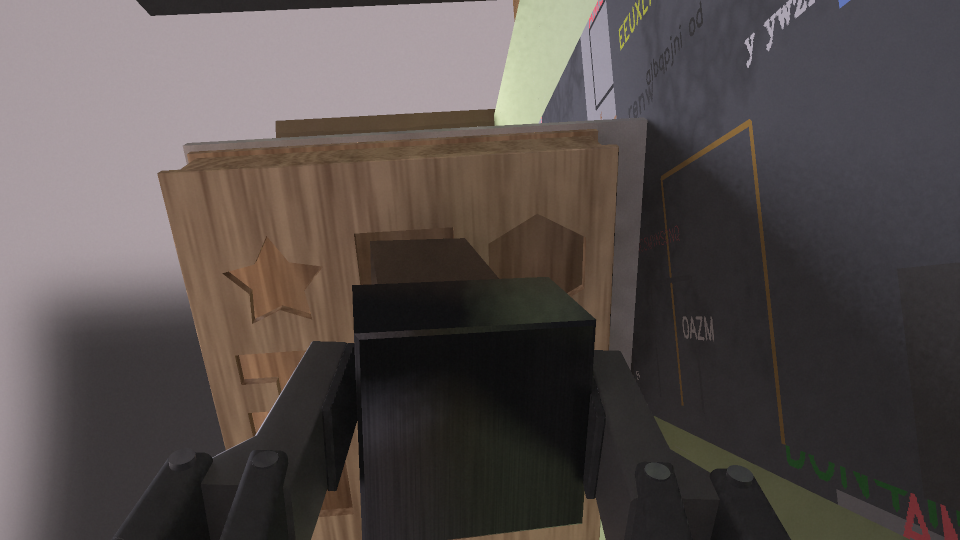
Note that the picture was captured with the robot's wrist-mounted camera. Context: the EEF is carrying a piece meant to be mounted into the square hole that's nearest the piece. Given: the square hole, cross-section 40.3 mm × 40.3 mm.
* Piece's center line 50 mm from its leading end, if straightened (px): (417, 349)
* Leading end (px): (418, 285)
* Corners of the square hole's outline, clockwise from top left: (353, 233), (453, 227), (458, 314), (364, 321)
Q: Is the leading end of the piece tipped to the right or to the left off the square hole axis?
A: Left
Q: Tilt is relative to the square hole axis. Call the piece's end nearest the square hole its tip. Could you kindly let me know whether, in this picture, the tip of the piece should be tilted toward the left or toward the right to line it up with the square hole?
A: The tip should be tilted toward the right.
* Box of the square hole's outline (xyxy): [353, 227, 458, 321]
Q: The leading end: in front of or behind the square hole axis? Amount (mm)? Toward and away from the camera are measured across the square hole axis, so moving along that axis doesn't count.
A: In front, 2 mm
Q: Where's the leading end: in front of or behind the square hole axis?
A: In front
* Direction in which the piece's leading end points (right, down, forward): [-0.20, -0.26, 0.94]
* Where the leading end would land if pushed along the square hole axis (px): (418, 271)
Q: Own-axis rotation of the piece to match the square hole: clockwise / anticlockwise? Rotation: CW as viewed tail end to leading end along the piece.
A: Anticlockwise
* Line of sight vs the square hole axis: 24°
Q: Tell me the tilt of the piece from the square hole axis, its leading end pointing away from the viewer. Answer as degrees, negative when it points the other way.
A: +8
